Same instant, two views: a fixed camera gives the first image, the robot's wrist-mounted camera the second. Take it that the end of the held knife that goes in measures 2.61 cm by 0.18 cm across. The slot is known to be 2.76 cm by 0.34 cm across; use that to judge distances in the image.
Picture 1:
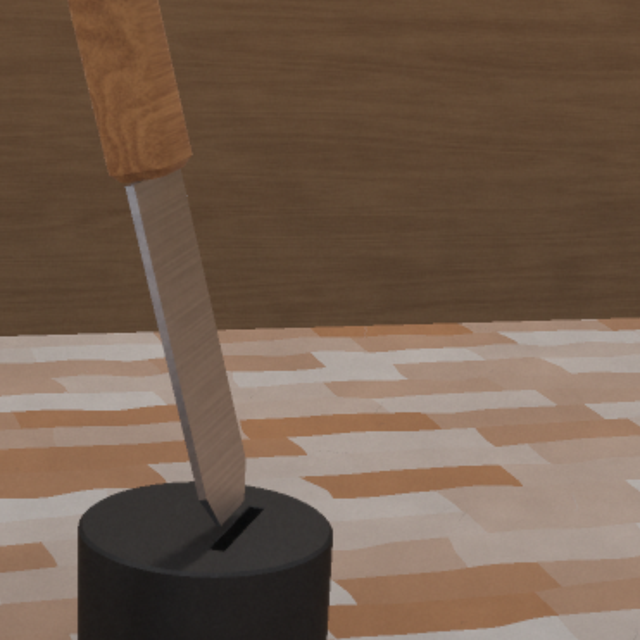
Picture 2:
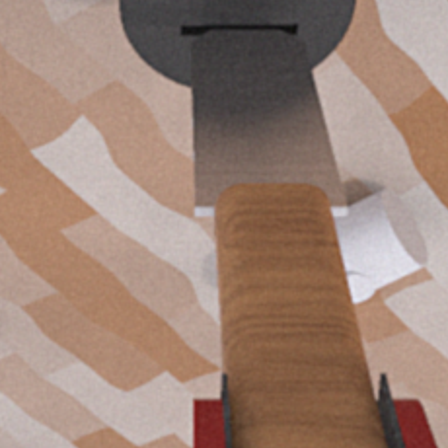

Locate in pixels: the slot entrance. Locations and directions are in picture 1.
[237, 527]
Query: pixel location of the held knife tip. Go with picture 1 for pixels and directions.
[230, 513]
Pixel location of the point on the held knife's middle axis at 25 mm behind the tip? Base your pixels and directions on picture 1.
[206, 404]
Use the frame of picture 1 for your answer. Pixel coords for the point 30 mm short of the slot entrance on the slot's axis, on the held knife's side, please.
[242, 396]
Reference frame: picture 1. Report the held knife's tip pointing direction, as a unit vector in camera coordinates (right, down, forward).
[0.17, 0.93, 0.32]
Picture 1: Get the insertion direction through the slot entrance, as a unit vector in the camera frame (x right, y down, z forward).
[-0.08, 0.93, 0.36]
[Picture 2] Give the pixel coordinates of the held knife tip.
[245, 31]
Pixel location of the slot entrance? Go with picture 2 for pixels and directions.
[239, 30]
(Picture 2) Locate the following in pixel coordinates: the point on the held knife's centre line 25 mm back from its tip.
[252, 79]
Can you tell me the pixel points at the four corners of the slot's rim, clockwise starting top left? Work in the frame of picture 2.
[181, 25], [298, 24], [297, 35], [181, 37]
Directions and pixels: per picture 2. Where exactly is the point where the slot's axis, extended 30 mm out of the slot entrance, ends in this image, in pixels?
[248, 118]
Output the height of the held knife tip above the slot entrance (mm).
2.7
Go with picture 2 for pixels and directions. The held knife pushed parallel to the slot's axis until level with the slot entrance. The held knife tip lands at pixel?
[244, 24]
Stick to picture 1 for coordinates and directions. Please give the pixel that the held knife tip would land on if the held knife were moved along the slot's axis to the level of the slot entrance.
[230, 524]
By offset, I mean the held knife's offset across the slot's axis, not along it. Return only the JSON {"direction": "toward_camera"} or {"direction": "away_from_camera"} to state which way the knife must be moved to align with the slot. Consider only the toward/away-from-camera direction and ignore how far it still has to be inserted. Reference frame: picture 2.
{"direction": "away_from_camera"}
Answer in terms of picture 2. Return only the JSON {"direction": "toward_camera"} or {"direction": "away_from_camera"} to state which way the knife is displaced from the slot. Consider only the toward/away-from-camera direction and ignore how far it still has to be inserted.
{"direction": "toward_camera"}
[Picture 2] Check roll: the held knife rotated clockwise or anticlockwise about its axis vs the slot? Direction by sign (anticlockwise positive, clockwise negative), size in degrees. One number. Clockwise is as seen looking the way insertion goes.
0
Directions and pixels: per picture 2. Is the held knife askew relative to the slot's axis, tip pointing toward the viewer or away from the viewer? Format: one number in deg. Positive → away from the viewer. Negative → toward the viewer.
15
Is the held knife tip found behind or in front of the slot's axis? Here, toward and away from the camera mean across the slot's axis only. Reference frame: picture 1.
Behind
